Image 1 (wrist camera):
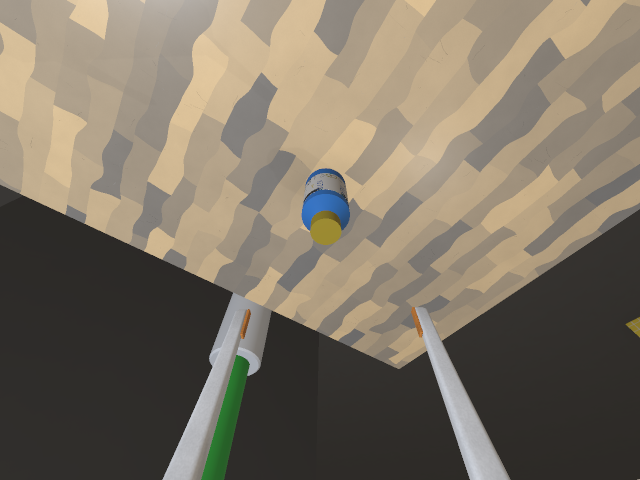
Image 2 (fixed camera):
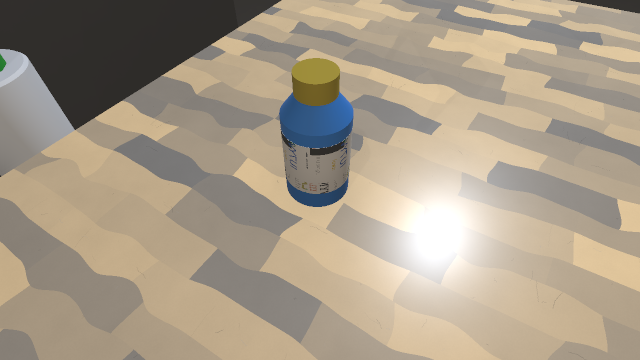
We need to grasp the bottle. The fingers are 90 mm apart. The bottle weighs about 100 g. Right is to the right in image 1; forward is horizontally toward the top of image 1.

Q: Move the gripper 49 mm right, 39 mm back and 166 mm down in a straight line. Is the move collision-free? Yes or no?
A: No
